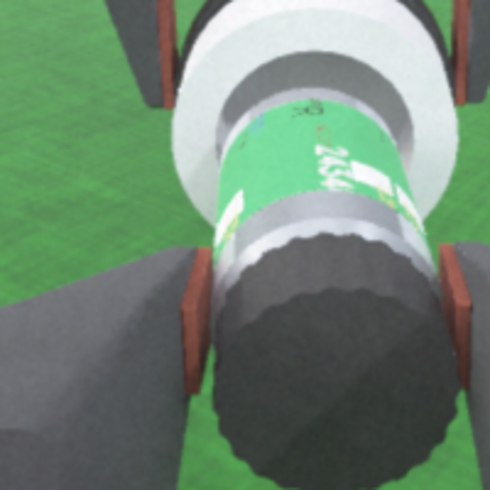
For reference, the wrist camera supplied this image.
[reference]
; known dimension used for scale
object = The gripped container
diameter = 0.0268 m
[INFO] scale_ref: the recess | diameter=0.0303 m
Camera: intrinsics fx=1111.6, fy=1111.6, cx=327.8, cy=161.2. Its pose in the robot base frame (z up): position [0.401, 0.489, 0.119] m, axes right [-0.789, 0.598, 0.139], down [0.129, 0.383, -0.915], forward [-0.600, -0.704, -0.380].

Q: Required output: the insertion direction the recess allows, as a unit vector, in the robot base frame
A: [-0.58, -0.81, 0.08]
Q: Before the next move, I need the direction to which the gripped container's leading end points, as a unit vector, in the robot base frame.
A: [-0.55, -0.83, 0.00]
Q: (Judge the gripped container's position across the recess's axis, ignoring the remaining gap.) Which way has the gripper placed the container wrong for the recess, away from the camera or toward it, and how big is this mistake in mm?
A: Away from the camera, 2.4 mm.
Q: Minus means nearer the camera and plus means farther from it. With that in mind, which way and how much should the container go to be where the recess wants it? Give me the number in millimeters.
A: -2.4 mm
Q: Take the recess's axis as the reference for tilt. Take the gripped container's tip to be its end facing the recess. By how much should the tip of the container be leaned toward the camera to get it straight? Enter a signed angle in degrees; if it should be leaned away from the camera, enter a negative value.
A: 4°
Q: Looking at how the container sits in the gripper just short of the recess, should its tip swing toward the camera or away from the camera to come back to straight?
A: Its tip should swing 4° toward the camera.
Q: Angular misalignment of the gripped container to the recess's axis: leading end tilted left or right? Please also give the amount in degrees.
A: Left, 3°
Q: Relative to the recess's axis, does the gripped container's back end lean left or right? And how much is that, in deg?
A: Right, 3°
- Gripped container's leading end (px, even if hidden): [309, 167]
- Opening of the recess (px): [315, 143]
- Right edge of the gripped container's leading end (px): [384, 166]
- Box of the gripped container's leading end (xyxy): [234, 96, 384, 235]
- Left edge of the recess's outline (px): [215, 143]
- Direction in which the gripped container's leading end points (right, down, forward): [-0.06, -0.39, 0.92]
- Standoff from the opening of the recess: 3.4 mm
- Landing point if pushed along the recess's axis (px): [309, 157]
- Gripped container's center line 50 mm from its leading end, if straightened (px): [308, 377]
